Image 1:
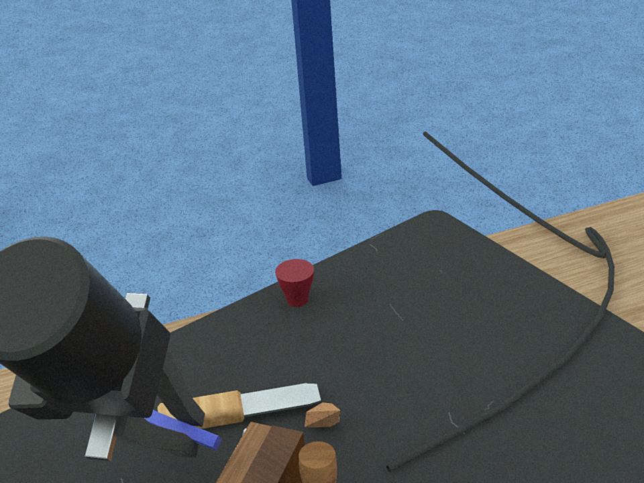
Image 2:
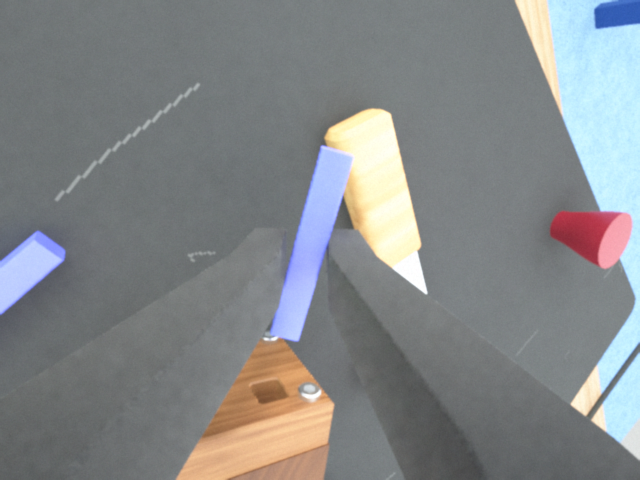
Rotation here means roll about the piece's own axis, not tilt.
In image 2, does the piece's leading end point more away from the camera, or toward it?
away
